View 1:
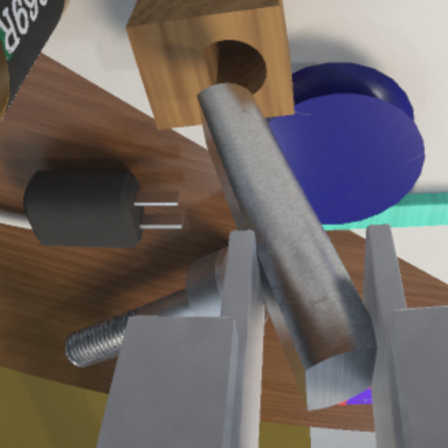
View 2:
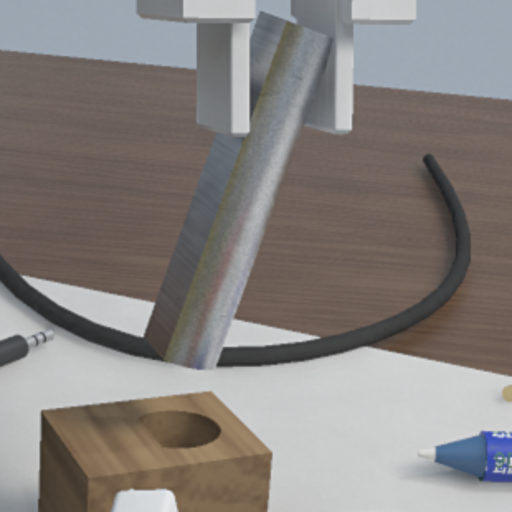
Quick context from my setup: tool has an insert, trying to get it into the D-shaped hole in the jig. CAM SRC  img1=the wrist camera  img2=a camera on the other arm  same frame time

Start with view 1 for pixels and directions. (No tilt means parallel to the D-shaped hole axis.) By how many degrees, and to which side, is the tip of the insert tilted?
17° to the left
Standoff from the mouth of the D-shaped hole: 18 mm
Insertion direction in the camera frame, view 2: [-0.10, 0.95, 0.29]
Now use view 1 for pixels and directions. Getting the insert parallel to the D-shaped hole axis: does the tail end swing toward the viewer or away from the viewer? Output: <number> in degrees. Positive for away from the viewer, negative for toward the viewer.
4
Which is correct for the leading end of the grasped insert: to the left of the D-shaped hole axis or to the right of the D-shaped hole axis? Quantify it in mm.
1 mm left
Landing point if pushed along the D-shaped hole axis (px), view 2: (170,431)
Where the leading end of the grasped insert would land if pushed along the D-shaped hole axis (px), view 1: (225,74)
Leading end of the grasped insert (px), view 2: (175,352)
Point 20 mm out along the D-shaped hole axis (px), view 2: (180,341)
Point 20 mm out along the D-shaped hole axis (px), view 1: (226,117)
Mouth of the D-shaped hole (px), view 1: (230,71)
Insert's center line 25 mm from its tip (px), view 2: (215,241)
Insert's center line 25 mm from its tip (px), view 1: (250,182)
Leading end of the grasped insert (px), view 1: (221,115)
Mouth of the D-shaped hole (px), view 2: (175,429)
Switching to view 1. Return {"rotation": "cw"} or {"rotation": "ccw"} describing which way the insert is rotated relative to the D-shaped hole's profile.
{"rotation": "cw"}
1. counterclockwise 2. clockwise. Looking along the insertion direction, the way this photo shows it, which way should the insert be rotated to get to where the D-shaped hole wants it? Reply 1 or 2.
1
